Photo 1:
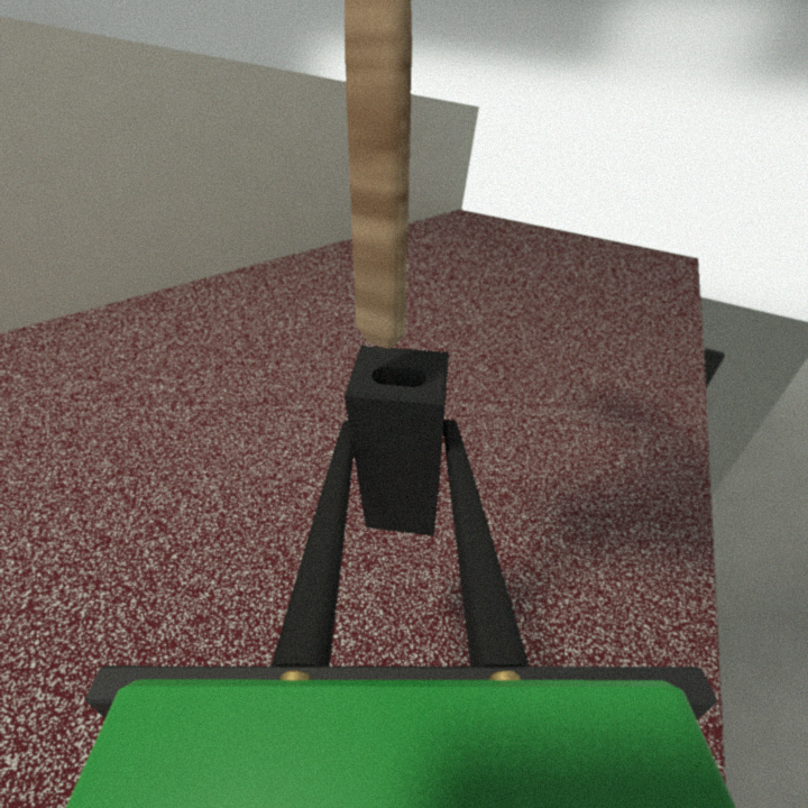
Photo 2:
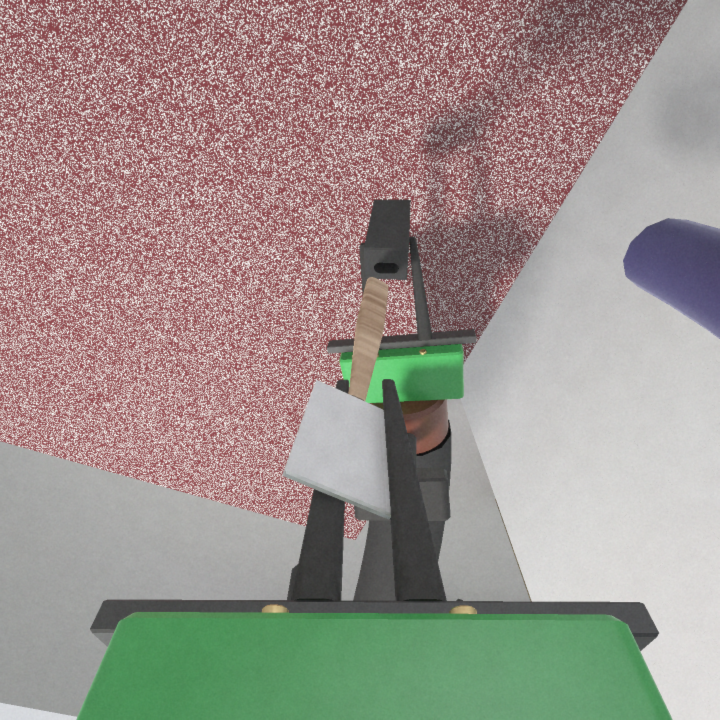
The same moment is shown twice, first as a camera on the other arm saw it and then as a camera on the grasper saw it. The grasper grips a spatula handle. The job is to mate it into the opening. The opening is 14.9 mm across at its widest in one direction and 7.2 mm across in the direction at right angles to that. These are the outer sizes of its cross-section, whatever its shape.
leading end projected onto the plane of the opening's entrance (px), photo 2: (379, 270)
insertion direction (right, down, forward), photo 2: [0.12, -0.68, 0.72]
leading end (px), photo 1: (380, 342)
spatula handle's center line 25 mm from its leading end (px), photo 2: (375, 299)
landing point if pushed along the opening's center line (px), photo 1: (383, 380)

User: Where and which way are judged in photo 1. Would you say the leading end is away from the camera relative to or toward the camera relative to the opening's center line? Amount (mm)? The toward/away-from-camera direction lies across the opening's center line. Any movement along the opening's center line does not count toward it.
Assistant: 1.1 mm toward

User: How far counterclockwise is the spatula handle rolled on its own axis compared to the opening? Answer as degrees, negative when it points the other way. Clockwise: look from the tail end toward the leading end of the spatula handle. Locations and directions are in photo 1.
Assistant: -25.7

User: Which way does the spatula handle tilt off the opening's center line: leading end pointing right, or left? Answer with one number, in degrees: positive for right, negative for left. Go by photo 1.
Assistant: -2.8

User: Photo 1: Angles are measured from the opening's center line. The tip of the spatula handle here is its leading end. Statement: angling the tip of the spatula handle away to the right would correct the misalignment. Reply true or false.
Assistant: true
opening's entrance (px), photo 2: (386, 268)
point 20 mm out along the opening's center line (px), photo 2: (384, 286)
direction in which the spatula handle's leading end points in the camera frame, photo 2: [0.12, -0.51, 0.85]
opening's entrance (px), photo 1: (398, 376)

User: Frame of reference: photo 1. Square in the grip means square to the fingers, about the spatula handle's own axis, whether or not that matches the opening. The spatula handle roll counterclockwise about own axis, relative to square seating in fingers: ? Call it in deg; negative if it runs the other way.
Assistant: -26.6
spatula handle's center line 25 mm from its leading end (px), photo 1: (379, 237)
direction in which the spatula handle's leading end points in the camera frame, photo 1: [-0.01, 0.83, 0.56]
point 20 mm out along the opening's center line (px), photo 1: (396, 314)
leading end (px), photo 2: (378, 282)

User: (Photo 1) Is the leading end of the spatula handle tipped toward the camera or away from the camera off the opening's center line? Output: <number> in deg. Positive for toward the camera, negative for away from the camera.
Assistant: 11.9

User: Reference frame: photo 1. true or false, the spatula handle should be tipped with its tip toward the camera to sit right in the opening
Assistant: false
